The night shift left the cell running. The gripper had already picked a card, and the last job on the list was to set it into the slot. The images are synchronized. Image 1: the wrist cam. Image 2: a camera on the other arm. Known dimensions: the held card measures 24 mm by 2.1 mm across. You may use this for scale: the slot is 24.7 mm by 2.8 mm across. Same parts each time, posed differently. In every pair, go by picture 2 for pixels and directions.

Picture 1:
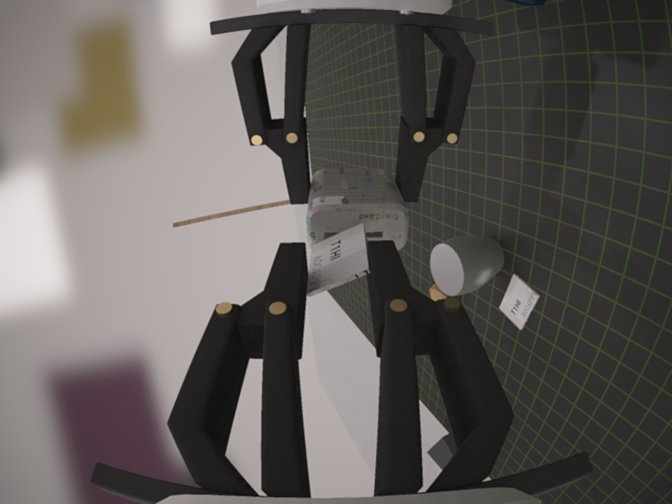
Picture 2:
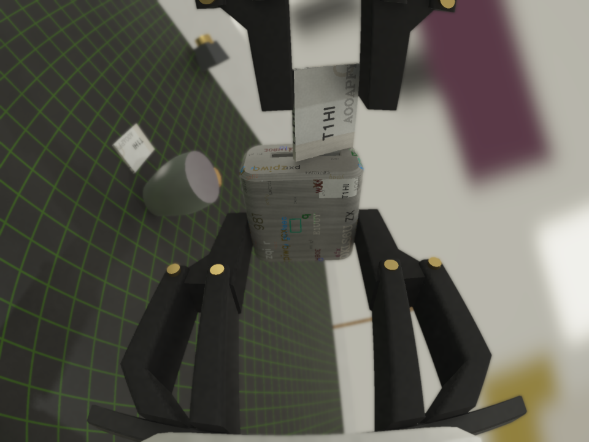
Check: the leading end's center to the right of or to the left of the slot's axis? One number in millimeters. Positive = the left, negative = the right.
-6.7
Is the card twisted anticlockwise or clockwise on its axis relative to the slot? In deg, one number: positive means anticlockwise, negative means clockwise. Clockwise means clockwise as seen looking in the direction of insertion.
26
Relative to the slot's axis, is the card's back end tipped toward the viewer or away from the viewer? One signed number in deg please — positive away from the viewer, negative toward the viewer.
-2
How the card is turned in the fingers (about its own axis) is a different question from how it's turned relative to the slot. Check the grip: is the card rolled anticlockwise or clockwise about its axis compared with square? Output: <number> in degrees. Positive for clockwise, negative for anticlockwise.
-26
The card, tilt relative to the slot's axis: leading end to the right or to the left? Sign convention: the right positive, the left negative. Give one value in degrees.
-1
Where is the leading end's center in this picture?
(324, 152)
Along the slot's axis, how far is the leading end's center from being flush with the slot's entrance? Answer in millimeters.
0.5 mm

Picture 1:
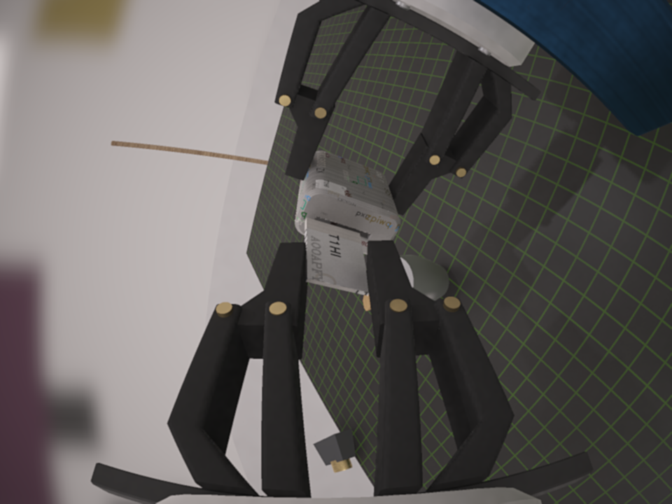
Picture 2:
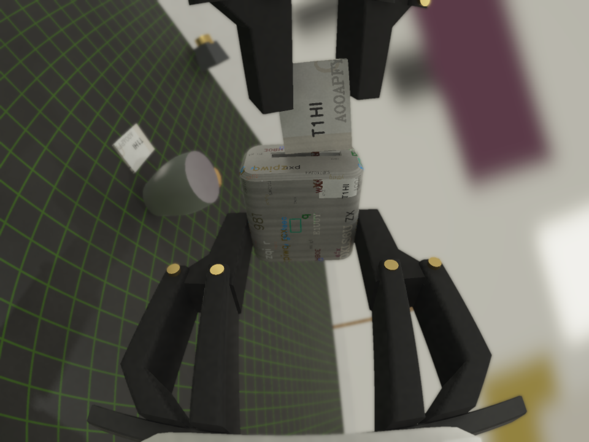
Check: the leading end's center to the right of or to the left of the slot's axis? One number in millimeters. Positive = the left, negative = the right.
-4.7
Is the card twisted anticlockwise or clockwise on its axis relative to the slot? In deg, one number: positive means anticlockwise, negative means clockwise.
-2
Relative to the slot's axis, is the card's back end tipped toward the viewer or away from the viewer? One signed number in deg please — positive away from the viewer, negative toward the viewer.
5
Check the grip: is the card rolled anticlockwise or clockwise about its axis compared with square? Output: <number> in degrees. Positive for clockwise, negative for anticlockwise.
26
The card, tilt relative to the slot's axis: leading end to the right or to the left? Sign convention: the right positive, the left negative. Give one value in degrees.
5
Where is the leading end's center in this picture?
(318, 150)
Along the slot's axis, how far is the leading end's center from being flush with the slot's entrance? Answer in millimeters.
1.2 mm

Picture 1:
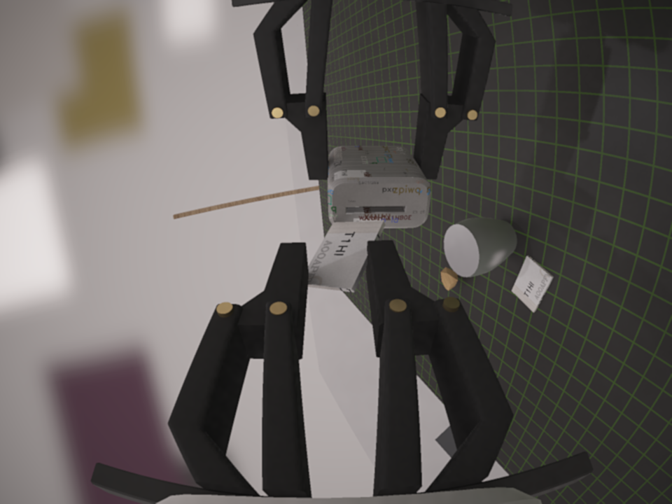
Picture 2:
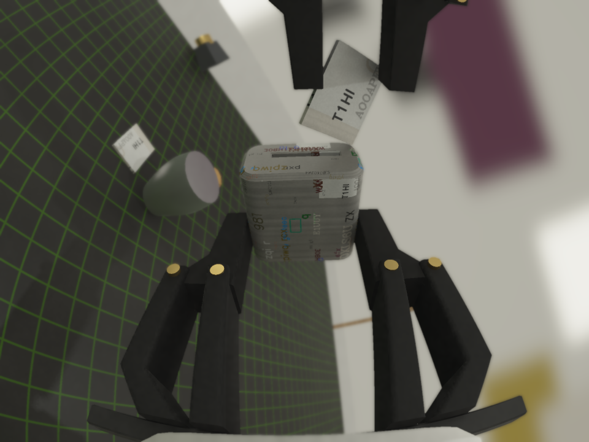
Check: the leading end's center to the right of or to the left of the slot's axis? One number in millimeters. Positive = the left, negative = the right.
-7.6
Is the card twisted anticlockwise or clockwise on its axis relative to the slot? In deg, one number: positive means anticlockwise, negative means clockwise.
24
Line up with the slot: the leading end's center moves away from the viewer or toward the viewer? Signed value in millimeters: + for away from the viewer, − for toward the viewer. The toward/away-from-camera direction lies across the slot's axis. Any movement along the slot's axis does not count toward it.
-3.0
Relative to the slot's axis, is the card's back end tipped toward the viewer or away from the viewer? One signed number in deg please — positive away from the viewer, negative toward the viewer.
21
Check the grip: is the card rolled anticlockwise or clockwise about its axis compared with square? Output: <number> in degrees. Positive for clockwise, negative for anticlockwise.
-28
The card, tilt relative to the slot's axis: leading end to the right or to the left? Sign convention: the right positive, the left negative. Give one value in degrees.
-24
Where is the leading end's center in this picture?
(327, 134)
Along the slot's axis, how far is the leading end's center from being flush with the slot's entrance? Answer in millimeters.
6.2 mm

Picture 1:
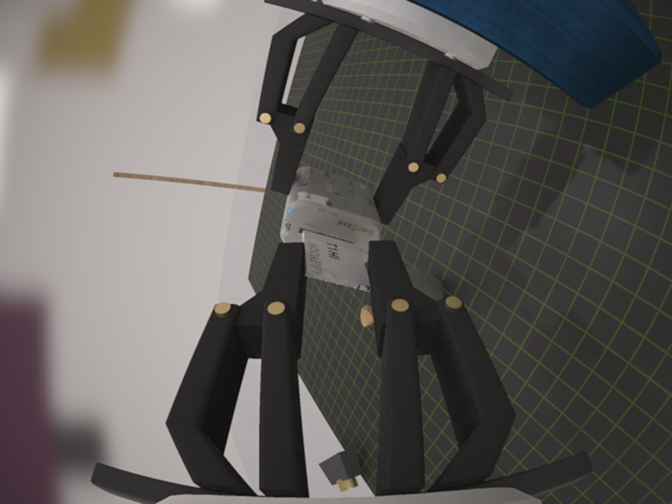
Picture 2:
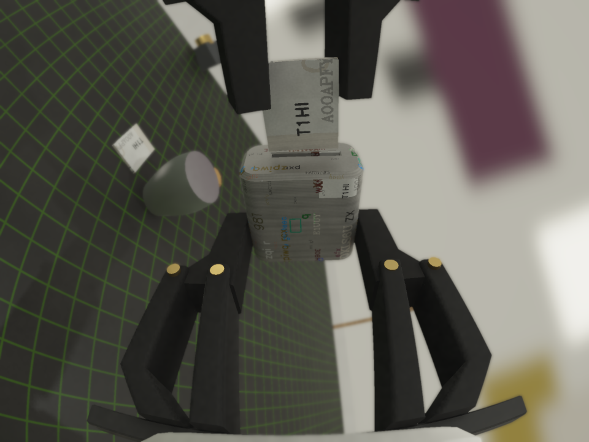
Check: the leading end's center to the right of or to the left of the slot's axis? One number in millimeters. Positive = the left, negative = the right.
0.7
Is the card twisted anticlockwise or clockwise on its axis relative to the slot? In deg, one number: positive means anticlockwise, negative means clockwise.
-1
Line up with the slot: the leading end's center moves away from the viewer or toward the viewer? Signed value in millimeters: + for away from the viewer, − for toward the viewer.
2.0
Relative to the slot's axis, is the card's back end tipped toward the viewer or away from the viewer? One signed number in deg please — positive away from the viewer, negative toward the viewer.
-6
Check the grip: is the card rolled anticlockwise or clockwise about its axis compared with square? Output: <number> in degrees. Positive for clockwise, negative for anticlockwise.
22
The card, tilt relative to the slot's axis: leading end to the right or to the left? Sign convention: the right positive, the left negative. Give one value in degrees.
2
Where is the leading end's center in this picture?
(303, 148)
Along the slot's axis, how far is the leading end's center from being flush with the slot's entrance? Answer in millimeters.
3.4 mm

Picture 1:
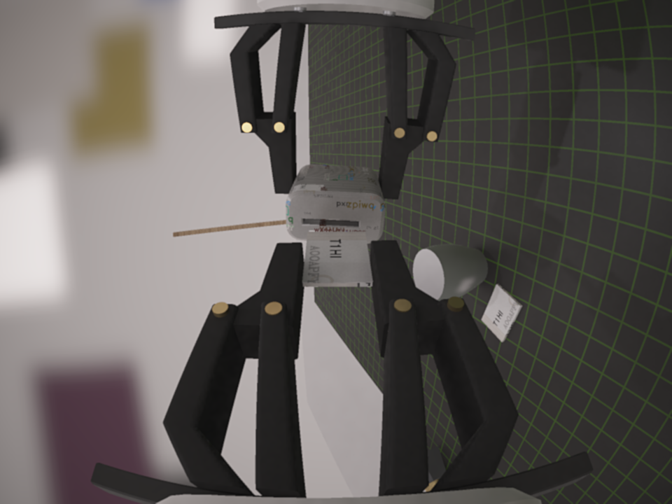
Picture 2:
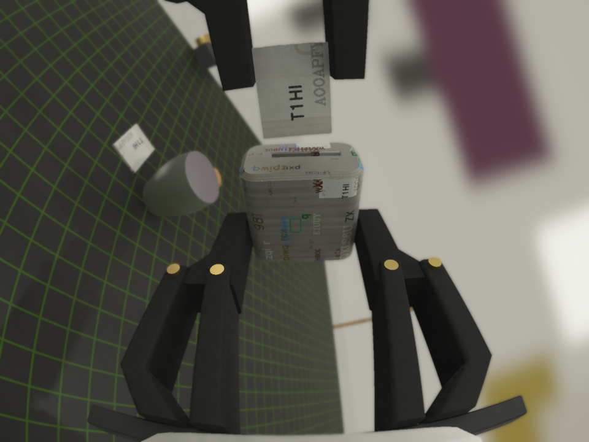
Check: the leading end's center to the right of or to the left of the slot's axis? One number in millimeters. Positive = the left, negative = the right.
2.7
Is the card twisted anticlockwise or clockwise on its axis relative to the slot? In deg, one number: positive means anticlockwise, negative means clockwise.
2
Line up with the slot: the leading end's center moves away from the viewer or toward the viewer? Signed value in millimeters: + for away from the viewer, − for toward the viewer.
-1.4
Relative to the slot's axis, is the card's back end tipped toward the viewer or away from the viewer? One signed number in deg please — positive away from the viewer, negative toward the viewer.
6
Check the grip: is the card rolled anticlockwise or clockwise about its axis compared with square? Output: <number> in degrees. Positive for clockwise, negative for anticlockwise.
1
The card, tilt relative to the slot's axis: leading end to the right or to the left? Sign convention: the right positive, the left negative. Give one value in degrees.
2
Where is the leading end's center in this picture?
(297, 135)
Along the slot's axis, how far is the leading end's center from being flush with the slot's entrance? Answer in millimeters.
6.9 mm
